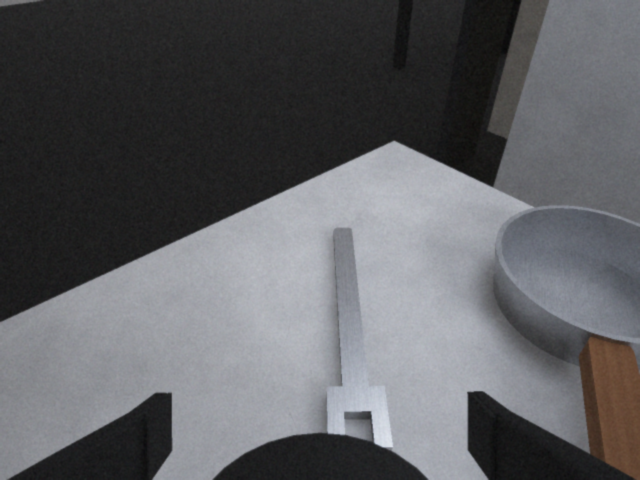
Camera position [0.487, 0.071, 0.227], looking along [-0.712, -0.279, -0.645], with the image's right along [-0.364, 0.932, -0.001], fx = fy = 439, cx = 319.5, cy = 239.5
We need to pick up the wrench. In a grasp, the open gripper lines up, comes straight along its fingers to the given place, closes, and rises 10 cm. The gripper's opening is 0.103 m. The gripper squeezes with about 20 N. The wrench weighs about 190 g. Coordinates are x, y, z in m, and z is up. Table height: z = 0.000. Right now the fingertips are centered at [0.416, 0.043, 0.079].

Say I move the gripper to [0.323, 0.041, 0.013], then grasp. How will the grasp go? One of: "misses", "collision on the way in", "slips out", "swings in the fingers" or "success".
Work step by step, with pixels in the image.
Open fingertips: [287, 336] and [459, 336]
Their height above the table: 0.013 m
Way in: clear.
The fingers overlap it by 0.005 m from their tips.
Width at the pads: 0.014 m
Once gripped, the pads press on it about 10° from head-on.
Weight: about 190 g
Center of mass: [350, 325]
The pads can hold that.
Answer: success
